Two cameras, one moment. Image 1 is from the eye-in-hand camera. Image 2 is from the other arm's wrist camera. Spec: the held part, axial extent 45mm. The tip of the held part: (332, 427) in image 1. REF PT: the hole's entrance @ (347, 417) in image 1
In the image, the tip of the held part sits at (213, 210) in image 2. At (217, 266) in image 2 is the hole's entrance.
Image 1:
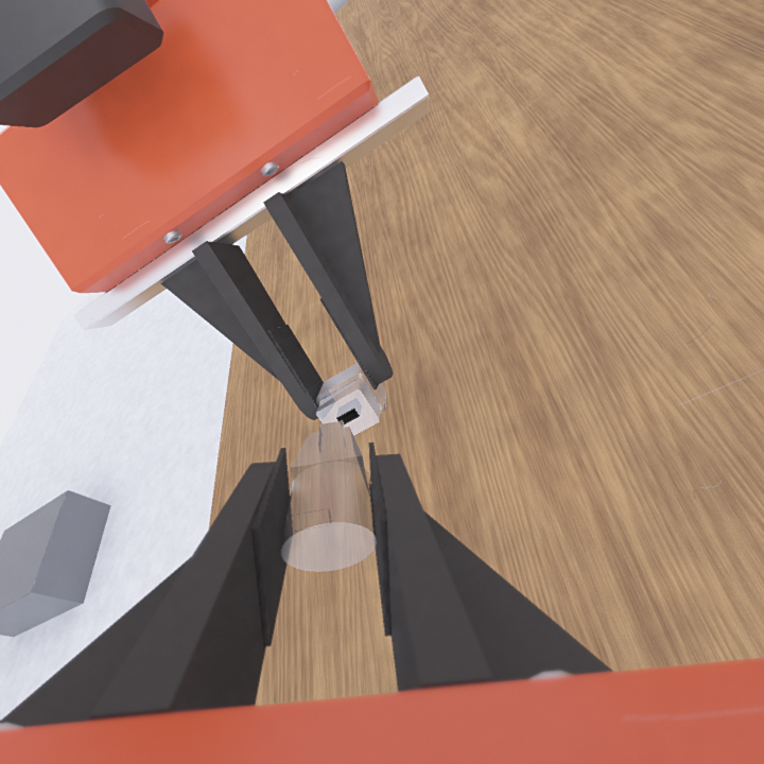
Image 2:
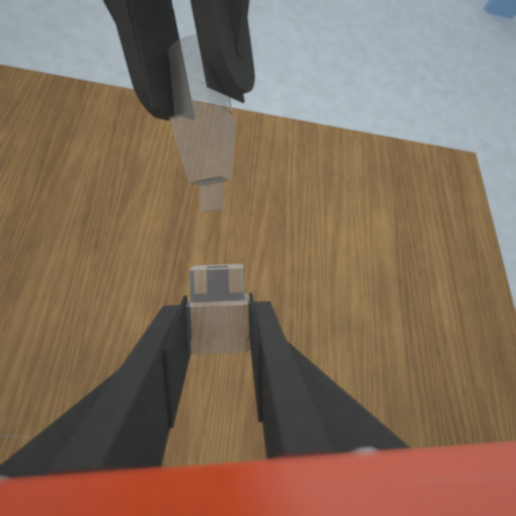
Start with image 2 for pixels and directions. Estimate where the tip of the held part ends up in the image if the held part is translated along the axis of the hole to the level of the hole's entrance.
(215, 268)
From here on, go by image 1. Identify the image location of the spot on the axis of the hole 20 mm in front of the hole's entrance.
(340, 449)
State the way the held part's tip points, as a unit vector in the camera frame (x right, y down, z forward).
[-0.08, -0.38, 0.92]
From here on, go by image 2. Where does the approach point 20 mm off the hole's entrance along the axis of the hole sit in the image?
(214, 198)
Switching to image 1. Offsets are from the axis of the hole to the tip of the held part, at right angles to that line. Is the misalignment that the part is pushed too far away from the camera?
No
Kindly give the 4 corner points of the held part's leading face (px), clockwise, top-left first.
(319, 424), (343, 420), (345, 429), (322, 433)
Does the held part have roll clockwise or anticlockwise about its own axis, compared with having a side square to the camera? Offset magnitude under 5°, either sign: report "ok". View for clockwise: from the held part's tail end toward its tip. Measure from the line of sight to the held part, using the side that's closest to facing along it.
anticlockwise
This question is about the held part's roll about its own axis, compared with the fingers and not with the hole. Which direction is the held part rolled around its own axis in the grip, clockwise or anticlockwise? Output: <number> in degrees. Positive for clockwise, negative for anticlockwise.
-6.8
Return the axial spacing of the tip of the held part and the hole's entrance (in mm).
16 mm
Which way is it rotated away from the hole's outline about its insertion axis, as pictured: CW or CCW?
CW
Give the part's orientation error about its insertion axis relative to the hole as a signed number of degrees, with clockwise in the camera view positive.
22.9°
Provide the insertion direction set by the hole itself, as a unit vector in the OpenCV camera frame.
[0.03, -0.34, 0.94]
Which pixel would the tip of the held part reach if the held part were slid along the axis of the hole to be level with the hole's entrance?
(339, 402)
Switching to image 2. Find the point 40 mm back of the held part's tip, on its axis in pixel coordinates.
(198, 65)
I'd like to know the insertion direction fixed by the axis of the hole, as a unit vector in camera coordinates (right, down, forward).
[0.03, 1.00, 0.09]
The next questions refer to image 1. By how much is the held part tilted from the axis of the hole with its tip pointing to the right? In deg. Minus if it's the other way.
-6.7
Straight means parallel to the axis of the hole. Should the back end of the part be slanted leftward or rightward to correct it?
It should be slanted leftward.
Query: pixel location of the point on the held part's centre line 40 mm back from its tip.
(329, 529)
